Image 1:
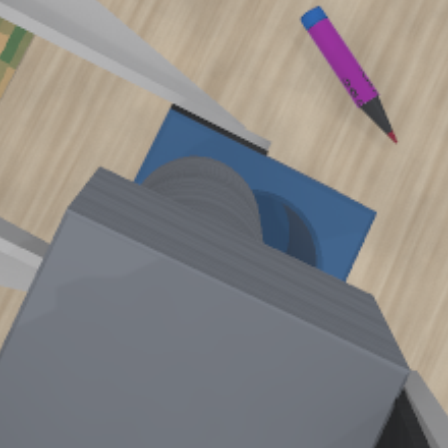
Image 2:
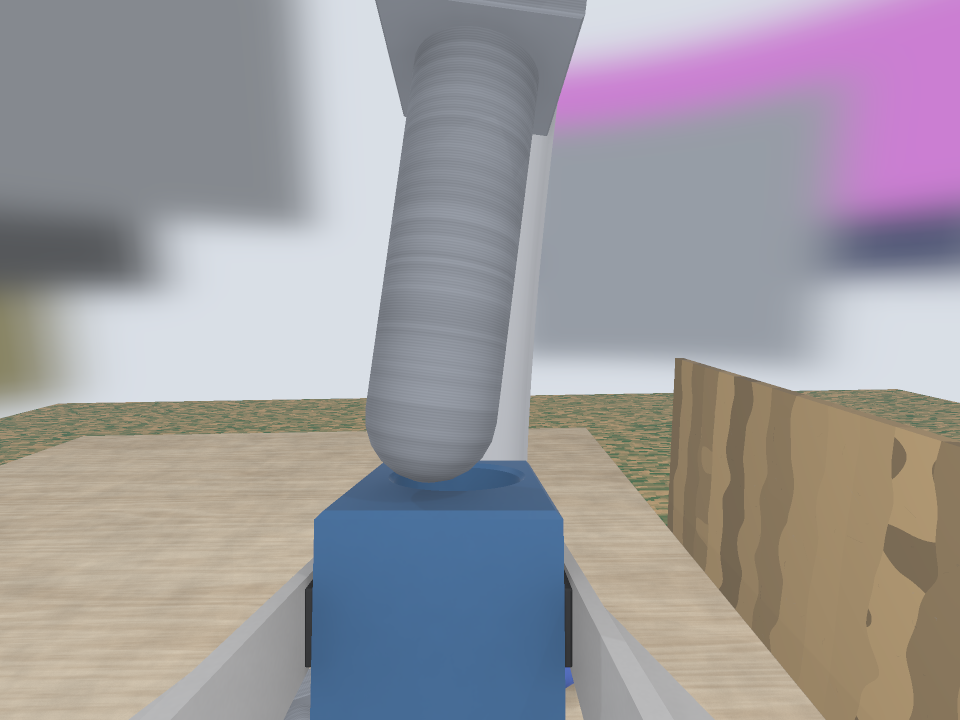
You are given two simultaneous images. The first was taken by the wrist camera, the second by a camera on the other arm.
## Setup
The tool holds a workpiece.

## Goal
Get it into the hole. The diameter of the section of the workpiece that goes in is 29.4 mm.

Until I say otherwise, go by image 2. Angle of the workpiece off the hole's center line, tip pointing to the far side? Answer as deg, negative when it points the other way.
+1

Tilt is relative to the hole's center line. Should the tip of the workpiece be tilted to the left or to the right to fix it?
The tip should be tilted to the right.

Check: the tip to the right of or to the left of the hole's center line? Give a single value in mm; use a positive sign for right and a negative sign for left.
-8

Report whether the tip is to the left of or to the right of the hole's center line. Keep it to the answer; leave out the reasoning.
left

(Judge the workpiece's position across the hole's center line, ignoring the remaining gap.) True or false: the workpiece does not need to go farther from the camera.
False

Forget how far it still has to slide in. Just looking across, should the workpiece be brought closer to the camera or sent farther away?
farther away
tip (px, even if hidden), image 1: [196, 207]
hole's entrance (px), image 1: [249, 264]
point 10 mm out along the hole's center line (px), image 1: [253, 271]
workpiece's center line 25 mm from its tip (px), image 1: [192, 234]
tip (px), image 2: [423, 479]
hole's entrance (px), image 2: [457, 474]
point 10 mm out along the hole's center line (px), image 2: [457, 436]
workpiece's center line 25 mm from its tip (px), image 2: [438, 368]
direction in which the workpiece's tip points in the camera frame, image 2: [-0.13, 0.99, -0.06]
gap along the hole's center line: 3 mm
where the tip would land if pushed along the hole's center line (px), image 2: [423, 490]
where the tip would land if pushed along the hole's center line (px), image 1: [196, 206]

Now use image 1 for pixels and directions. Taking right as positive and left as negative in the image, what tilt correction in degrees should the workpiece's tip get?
-3°

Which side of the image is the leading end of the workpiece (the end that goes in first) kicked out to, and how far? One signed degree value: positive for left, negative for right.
-3°
